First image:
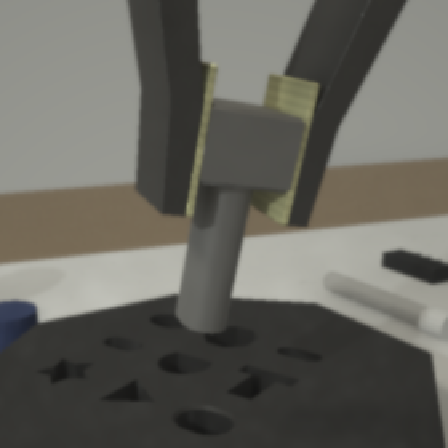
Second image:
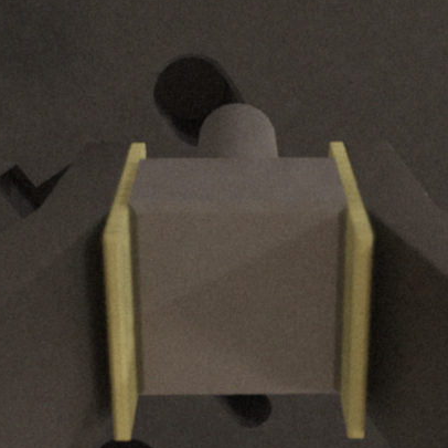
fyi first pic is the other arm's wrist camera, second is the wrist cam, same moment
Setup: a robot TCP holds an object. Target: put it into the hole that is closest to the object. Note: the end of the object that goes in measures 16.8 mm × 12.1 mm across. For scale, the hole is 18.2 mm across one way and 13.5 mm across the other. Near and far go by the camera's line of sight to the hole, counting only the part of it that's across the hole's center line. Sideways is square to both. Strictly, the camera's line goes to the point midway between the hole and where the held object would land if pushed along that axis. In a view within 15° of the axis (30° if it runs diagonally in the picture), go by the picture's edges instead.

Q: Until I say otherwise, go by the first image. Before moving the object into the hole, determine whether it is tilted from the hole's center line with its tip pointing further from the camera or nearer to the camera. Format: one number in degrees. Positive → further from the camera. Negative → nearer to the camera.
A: 0
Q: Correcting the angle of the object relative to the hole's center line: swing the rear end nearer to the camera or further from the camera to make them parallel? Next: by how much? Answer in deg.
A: 0 deg
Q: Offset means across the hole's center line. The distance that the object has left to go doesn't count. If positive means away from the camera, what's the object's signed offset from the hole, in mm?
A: -3 mm
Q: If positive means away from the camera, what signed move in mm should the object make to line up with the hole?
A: +3 mm
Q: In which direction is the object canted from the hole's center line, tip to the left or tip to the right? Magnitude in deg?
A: left, 11 deg
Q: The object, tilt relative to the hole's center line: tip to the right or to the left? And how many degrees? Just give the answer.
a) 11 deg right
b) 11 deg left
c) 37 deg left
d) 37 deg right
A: b
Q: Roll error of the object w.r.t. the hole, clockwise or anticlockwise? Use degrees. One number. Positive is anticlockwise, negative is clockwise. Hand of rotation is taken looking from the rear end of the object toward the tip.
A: -33
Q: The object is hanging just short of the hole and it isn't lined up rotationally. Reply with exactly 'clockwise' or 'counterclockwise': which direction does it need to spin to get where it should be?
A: counterclockwise
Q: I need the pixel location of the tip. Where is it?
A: (200, 320)
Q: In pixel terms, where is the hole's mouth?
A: (204, 419)
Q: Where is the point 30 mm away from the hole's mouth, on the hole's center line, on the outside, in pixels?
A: (202, 325)
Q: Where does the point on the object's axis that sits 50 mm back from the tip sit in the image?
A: (235, 130)
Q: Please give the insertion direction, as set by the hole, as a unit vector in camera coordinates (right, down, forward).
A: [0.02, 0.91, 0.41]
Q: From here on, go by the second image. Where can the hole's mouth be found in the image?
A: (197, 104)
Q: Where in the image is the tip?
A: (237, 155)
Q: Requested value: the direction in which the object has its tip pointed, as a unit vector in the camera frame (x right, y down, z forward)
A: [-0.02, -0.37, 0.93]
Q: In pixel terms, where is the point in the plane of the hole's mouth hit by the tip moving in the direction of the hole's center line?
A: (205, 92)
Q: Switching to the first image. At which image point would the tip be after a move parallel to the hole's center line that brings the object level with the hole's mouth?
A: (202, 423)
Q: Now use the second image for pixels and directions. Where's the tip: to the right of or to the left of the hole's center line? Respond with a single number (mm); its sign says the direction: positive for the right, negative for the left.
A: 2
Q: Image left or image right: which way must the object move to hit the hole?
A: Image left
